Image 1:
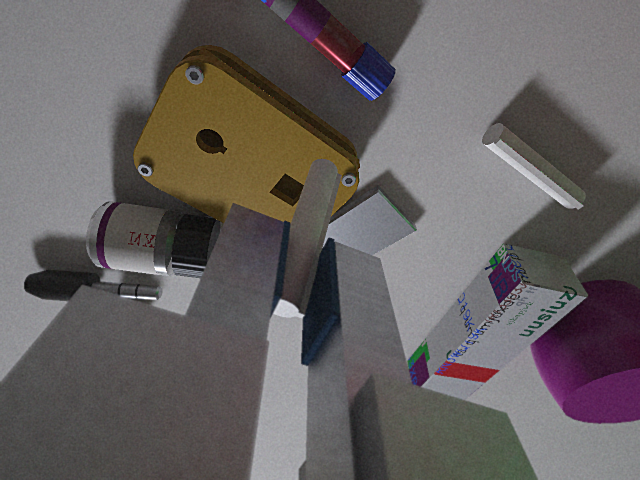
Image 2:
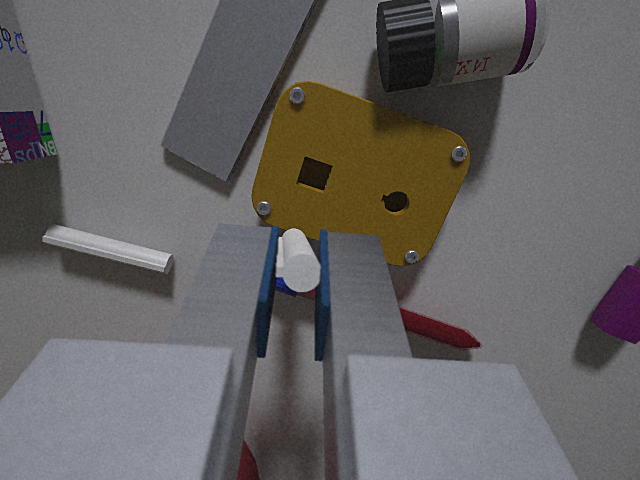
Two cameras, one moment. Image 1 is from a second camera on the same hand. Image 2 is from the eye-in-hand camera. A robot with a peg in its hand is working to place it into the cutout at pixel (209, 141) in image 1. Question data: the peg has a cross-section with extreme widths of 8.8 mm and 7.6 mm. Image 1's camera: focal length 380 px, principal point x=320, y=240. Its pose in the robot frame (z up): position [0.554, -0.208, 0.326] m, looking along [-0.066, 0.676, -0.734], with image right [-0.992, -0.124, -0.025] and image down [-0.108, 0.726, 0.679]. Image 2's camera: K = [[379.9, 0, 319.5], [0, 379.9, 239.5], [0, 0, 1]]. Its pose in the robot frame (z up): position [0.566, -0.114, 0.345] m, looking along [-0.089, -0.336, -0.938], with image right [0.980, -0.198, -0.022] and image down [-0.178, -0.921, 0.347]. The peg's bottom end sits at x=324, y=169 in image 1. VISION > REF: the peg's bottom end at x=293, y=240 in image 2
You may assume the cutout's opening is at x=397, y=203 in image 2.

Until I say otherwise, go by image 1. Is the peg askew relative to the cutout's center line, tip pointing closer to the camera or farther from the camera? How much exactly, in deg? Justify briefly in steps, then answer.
Tip at x=324, y=169
30 mm back along its center line: x=297, y=256
If it were straight, that would be at x=321, y=244
The difference has a component of 20.4 px farther from the camera
At about 3.29 px/mm, that's 20.4 / 3.29 = 6.2 mm
Its tail end leans asin(6.2 / 30) = 12° that way, so its tip points closer to the camera
=> Closer, 12°
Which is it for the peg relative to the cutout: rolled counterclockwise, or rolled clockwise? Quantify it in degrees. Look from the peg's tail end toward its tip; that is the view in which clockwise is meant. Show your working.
Across its tip, its midline runs from x=309, y=162 to x=338, y=176
Matched to the cutout, that would run from x=311, y=160 to x=336, y=178
So it's rolled about 14° counterclockwise
=> Counterclockwise, 14°
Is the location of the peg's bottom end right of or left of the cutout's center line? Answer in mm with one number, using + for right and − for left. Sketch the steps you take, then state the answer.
Tip at x=324, y=169, cutout at x=209, y=141
Gap along the axis ≈ 11.4 mm
Pushed straight in, it lands at x=324, y=148
Its miss has a component of 113.2 px right
Scale that way ≈ 3.44 px/mm
Offset = 113.2 / 3.44 = 32.9 mm
=> 32.9
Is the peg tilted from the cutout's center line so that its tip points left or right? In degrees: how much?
Right, 7°
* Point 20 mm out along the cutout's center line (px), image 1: x=191, y=179
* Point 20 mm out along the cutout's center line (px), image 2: x=409, y=222
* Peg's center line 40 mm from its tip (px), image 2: x=301, y=269
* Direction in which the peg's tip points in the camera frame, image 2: [-0.11, -0.14, 0.98]
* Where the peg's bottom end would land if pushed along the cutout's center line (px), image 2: x=296, y=228
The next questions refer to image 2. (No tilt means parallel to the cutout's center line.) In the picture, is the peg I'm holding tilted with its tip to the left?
Yes
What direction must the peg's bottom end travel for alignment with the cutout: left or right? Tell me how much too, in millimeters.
Right, 33.9 mm
